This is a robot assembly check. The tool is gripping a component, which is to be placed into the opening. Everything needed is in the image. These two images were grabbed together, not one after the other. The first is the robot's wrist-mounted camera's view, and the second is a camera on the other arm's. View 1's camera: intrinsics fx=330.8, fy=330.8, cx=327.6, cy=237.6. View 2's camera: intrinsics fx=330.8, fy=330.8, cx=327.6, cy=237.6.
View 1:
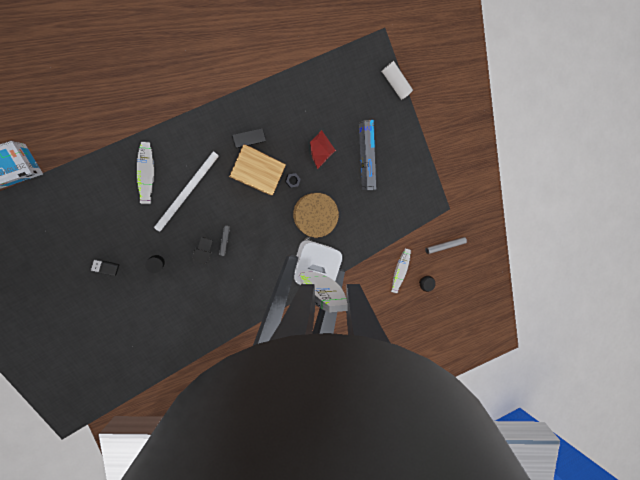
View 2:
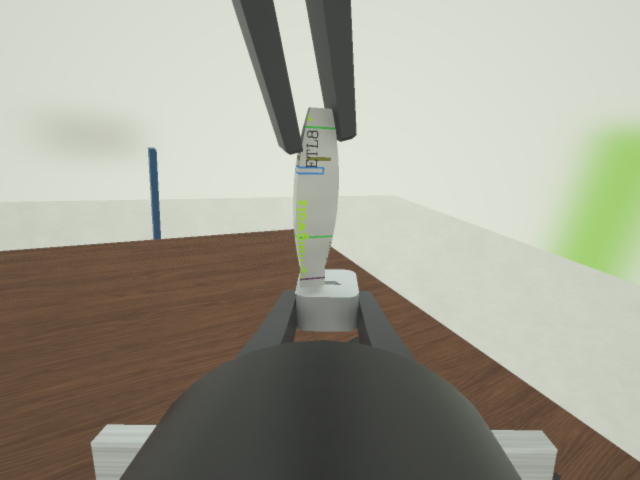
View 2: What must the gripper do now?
Tilt the component's tail end 3 degrees to the left, pivoting on its leading end. Roll it 18 degrees clockwise, as seen from its tail end. Move the component 7.4 mm to the right and 4.5 mm further from the camera. Then push it straight in.
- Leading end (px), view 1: (306, 272)
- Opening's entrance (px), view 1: (317, 268)
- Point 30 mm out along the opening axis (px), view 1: (326, 277)
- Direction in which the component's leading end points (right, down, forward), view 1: [-0.26, -0.12, 0.96]
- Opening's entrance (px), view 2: (326, 282)
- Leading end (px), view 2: (311, 285)
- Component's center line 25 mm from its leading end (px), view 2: (313, 235)
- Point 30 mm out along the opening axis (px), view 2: (327, 223)
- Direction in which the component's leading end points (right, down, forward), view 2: [-0.06, 0.94, 0.33]
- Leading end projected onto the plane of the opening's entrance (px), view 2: (311, 287)
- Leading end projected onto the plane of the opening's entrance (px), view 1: (305, 272)
